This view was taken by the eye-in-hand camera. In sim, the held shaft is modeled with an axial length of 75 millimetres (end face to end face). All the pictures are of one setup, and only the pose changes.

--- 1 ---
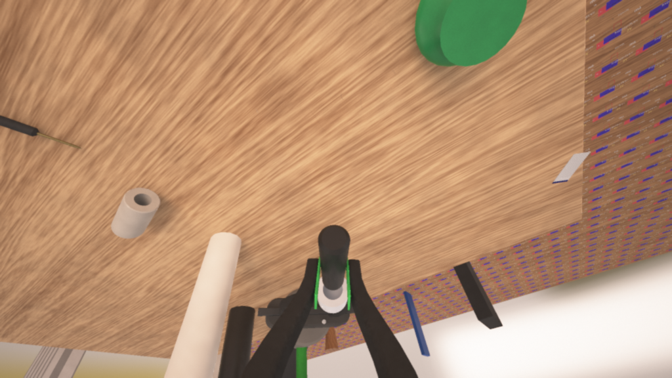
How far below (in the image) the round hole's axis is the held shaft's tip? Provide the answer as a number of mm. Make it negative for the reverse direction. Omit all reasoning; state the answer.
0.0
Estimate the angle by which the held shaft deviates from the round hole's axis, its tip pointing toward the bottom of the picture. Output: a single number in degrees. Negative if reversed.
0
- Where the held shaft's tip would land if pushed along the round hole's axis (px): (332, 289)
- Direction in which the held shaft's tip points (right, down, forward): [-0.01, 0.56, 0.83]
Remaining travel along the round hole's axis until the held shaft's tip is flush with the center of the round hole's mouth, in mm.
Unclear from nearly end-on: roughly 14 to 37 mm. A side view would settle it.

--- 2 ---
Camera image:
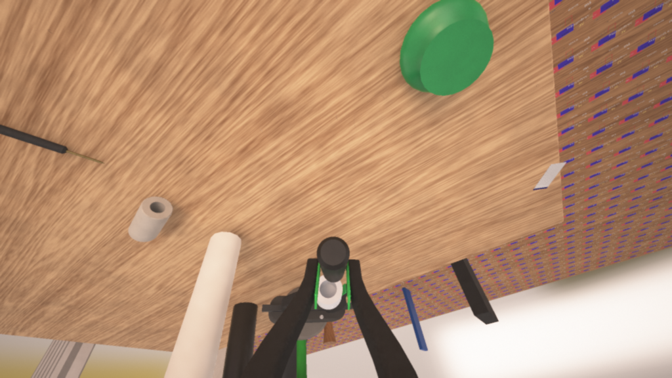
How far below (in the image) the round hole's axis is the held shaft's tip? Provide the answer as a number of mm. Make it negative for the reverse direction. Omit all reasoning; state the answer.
0.9
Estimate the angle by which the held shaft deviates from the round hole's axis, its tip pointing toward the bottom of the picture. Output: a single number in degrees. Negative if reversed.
-9
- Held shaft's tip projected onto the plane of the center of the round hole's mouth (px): (333, 289)
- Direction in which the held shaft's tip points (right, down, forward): [0.00, 0.42, 0.91]
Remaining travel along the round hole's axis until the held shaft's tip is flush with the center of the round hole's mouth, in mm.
Unclear from nearly end-on: roughly 44 to 71 mm. A side view would settle it.
